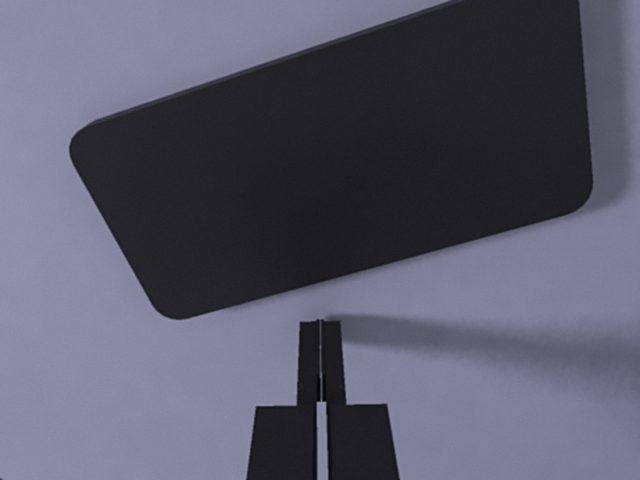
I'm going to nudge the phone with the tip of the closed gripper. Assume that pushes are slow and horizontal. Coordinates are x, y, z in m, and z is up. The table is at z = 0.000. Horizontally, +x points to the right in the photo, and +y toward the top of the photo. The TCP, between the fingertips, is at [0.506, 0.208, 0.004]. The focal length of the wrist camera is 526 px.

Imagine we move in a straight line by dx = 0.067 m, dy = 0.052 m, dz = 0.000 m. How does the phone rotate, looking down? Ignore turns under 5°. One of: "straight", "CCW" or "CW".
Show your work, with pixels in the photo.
The push goes from [320, 332] to [533, 197].
In the photo, it goes mostly right.
The center of mass is at [336, 168].
The push's line passes below the center of mass.
Pushing right, below the center of mass, turns it counterclockwise.
Answer: CCW
